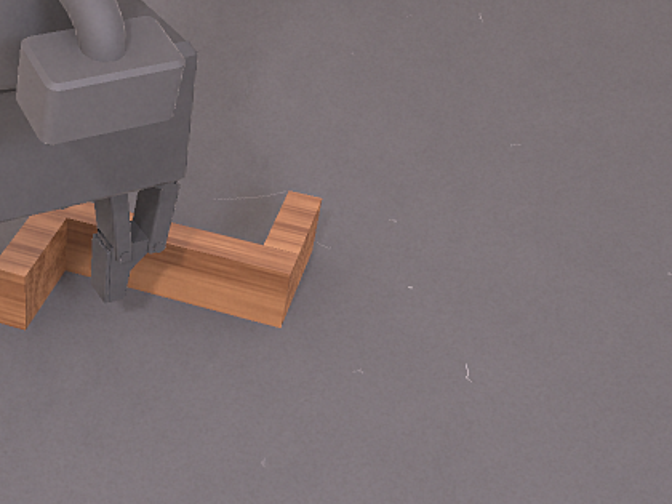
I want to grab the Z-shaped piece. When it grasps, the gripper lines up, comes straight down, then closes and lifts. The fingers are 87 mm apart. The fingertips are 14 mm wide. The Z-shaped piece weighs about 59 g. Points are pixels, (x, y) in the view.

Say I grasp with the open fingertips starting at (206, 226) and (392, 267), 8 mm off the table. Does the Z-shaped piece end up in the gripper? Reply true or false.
true
